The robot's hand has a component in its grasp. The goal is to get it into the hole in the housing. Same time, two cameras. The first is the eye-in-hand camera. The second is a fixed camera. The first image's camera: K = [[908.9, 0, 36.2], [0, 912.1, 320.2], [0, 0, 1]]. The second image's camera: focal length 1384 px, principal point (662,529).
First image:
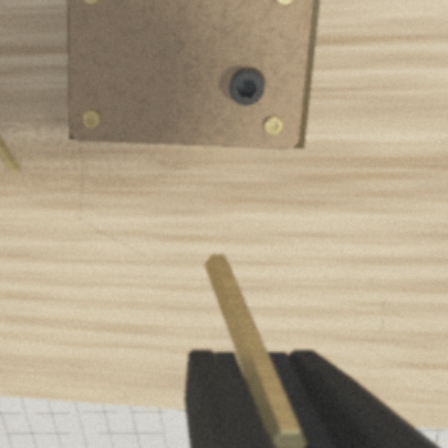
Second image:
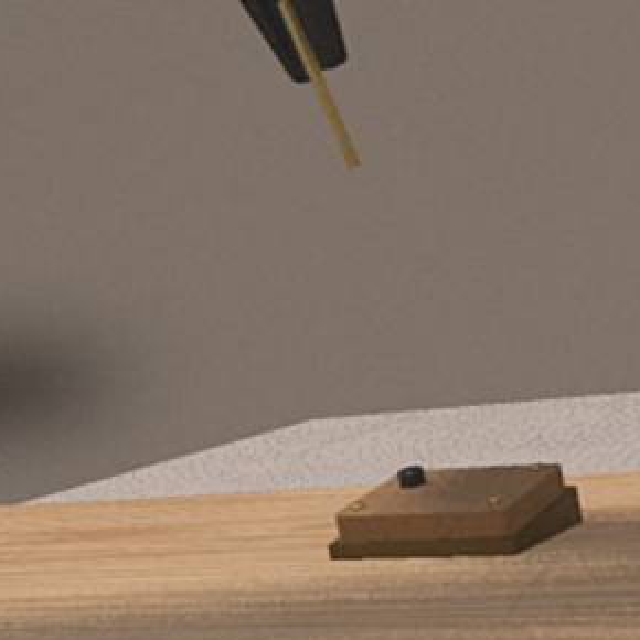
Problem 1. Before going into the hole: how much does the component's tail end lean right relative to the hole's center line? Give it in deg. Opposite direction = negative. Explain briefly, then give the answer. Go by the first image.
Tip at (216,264)
30 mm back along its center line: (261,375)
If it were straight, that would be at (195,372)
The difference has a component of 65.1 px right
At about 9.42 px/mm, that's 65.1 / 9.42 = 6.9 mm
Its tail end leans asin(6.9 / 30) = 13° that way, so its tip points left
Answer: +13
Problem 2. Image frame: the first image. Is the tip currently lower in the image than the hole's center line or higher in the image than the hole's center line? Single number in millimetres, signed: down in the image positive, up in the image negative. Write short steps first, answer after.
Tip at (216,264), hole at (246,88)
Gap along the axis ≈ 80.3 mm
Pushed straight in, it lands at (245,115)
Its miss has a component of 26.7 px down in the image
Scale that way ≈ 4.75 px/mm
Offset = 26.7 / 4.75 = 5.6 mm
Answer: +5.6
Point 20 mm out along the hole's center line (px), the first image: (241,112)
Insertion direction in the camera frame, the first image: [0.25, -0.45, 0.86]
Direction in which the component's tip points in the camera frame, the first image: [0.02, -0.45, 0.89]
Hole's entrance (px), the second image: (409,469)
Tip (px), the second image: (354,166)
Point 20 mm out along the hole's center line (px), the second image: (394,398)
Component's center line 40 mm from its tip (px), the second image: (289,13)
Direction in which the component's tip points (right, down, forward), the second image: [0.36, 0.90, 0.23]
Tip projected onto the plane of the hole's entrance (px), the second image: (419,463)
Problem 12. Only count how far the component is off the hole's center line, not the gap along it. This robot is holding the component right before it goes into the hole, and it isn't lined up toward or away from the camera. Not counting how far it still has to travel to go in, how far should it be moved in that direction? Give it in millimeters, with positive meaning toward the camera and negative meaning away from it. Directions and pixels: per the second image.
+4.8 mm
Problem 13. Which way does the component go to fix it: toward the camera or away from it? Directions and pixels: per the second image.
Toward the camera, 4.8 mm.
